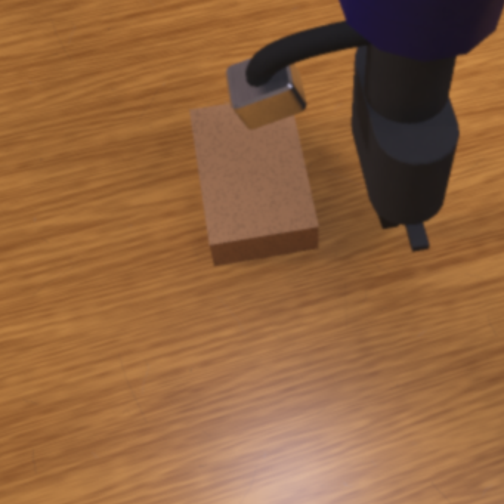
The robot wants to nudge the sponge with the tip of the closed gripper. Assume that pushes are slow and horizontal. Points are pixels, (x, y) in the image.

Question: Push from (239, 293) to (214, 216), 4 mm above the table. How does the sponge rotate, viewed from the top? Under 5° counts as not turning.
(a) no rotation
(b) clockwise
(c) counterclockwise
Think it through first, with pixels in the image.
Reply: In the image, it goes mostly up.
The center of mass is at (253, 178). Projected to the push's height, it's at (253, 186).
The push's line passes left of the center of mass.
Pushing up, left of the center of mass, turns it clockwise.
Answer: b
